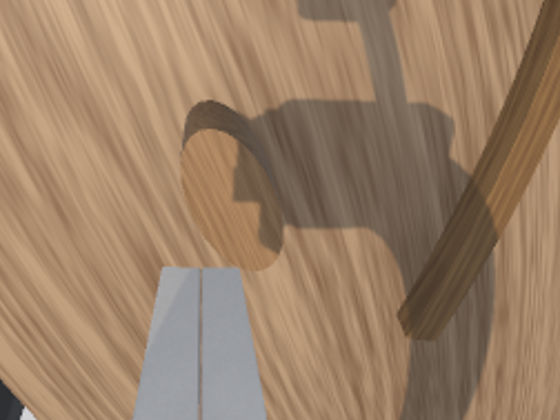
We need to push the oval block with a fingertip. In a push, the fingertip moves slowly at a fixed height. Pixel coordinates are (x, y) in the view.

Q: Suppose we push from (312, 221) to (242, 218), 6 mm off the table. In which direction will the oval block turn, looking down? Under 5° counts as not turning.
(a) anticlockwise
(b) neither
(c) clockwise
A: c
